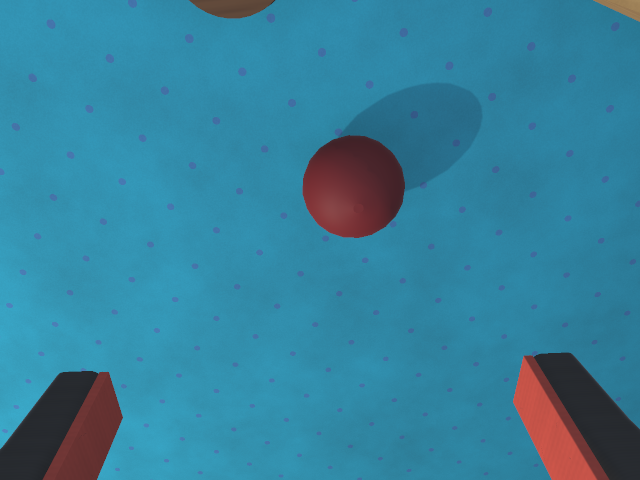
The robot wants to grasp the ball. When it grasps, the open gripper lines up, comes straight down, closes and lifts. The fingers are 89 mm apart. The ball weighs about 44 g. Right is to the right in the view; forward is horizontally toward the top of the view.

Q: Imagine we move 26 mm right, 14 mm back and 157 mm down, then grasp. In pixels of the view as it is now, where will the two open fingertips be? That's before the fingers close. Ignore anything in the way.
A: [276, 187] and [444, 182]

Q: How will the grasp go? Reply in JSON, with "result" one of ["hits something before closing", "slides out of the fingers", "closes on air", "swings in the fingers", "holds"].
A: {"result": "holds"}
